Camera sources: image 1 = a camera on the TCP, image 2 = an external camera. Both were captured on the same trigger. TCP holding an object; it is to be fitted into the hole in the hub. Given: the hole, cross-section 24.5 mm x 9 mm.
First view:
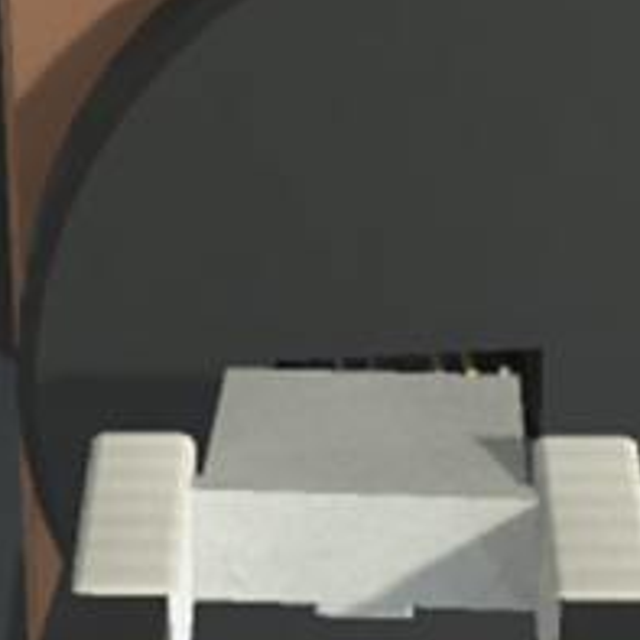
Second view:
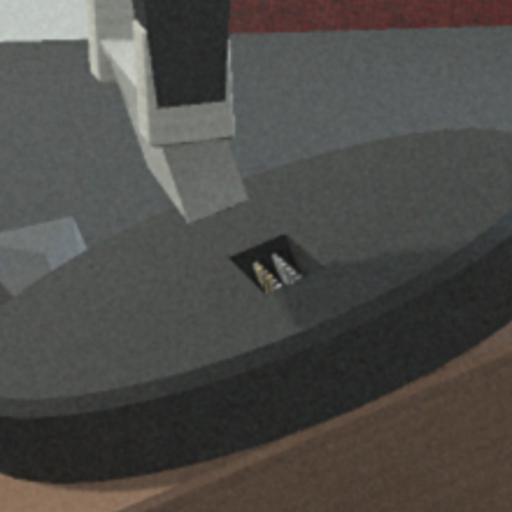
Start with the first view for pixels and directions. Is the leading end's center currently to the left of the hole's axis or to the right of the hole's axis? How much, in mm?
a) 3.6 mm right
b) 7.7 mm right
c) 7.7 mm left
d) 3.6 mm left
d
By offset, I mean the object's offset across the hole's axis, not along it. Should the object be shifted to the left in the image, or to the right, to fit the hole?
It should be shifted to the right.
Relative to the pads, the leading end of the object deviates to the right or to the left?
right
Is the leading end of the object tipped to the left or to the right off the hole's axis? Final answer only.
right
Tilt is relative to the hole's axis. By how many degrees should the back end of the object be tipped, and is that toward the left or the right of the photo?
9°, toward the right.
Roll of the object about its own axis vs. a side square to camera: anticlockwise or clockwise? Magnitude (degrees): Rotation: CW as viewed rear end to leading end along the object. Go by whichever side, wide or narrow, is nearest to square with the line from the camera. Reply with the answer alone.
anticlockwise, 4°
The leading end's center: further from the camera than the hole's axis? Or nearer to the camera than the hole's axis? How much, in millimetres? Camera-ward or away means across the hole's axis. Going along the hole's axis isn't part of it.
nearer, 8.0 mm
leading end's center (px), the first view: (372, 417)
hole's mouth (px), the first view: (410, 400)
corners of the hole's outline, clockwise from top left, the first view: (276, 361), (542, 347), (541, 438), (277, 452)
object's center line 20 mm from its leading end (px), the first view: (362, 549)
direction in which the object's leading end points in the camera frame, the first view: [0.08, -0.23, 0.97]
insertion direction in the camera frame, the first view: [-0.09, -0.22, 0.97]
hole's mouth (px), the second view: (274, 262)
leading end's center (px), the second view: (197, 184)
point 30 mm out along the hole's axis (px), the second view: (198, 64)
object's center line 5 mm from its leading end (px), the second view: (185, 152)
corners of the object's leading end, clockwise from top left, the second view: (148, 168), (204, 146), (249, 201), (189, 225)
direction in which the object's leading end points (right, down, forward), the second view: [0.33, 0.91, 0.26]
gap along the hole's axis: 15.8 mm
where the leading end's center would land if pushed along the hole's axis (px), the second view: (238, 290)
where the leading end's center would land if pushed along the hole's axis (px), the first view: (349, 334)
